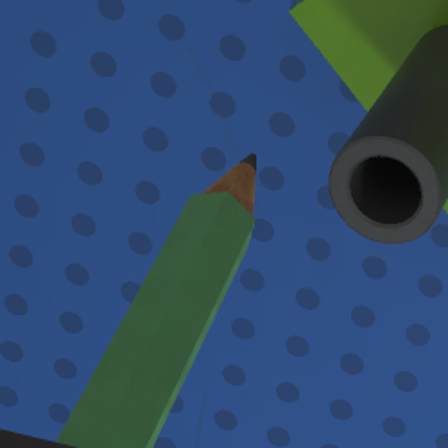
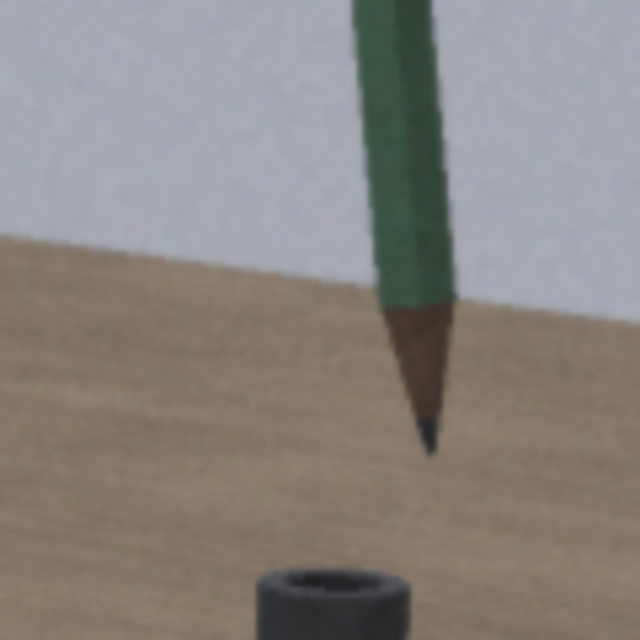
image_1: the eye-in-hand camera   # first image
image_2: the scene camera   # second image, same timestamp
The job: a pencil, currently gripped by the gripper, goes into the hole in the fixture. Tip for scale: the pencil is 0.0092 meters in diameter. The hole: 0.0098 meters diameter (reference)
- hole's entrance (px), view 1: (384,192)
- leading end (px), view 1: (253,156)
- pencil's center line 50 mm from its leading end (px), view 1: (135,386)
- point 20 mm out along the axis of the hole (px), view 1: (345,254)
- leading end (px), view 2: (431,455)
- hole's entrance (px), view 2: (334,581)
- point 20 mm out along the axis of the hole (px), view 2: (340,385)
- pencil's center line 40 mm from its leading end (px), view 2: (397,71)
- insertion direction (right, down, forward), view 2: [-0.03, 0.99, 0.16]
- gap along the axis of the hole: 11.1 mm
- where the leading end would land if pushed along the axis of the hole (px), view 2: (427,560)
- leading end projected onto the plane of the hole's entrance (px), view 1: (278,125)
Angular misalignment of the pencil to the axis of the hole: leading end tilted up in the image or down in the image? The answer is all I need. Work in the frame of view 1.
up
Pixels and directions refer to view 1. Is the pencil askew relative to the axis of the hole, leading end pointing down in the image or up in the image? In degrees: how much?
up, 7°
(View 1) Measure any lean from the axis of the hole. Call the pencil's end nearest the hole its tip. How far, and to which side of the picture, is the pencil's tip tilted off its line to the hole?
2° to the left
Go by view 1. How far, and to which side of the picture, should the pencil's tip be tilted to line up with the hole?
2° to the right
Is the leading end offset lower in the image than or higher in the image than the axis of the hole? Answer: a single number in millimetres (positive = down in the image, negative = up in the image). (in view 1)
-8.9
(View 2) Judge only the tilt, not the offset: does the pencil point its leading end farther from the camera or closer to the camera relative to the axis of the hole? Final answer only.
farther
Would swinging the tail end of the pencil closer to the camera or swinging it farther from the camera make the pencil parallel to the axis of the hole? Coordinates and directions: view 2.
farther
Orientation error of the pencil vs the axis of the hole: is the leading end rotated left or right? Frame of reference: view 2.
right
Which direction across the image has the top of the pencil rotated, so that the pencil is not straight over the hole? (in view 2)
Left
